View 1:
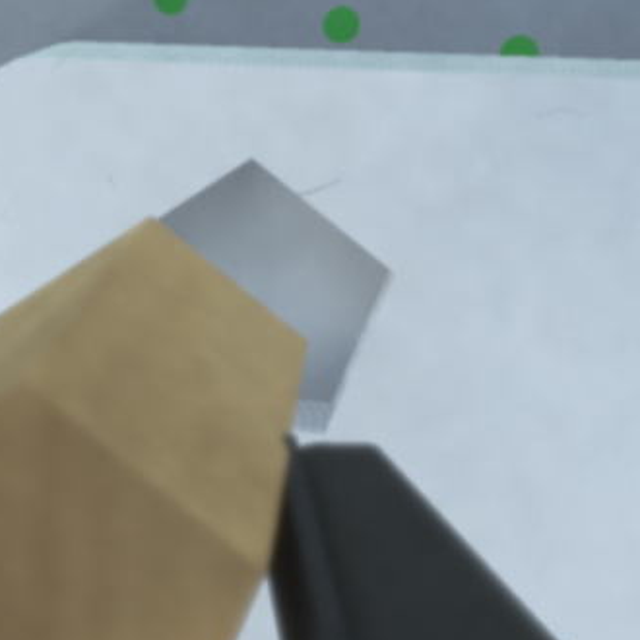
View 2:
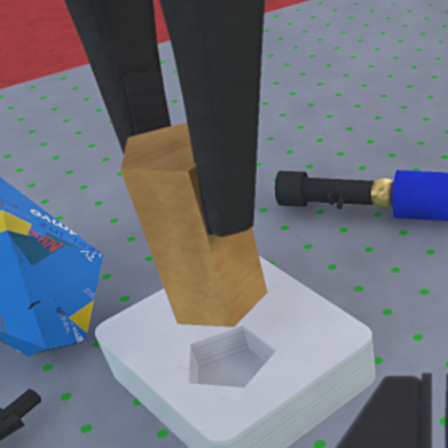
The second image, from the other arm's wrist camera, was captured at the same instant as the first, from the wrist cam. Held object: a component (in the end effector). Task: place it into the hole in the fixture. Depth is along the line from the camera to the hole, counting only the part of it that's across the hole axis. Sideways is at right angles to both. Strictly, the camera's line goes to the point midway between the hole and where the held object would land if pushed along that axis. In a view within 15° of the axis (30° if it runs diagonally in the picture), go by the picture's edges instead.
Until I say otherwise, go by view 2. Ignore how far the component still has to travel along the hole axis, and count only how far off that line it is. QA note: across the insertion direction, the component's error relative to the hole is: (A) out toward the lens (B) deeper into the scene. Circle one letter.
A
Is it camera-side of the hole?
Yes.
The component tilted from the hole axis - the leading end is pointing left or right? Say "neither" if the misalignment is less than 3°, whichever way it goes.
neither
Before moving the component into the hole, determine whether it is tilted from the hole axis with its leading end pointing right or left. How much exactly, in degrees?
right, 1°
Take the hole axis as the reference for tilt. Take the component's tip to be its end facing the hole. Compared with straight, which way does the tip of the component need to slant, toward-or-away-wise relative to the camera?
Away from the camera
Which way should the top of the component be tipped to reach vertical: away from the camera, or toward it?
toward
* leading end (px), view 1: (144, 379)
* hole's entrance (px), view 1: (243, 309)
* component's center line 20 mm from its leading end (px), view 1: (103, 460)
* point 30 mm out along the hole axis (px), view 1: (197, 401)
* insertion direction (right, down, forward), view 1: [0.25, -0.30, 0.92]
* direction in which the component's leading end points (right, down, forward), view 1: [0.22, -0.30, 0.93]
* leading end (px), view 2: (218, 299)
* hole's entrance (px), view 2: (228, 357)
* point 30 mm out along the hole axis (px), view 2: (206, 281)
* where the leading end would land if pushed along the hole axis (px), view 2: (237, 365)
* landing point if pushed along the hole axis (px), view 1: (192, 303)
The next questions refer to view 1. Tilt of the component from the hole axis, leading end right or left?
left
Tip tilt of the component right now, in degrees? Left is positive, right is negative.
+2°
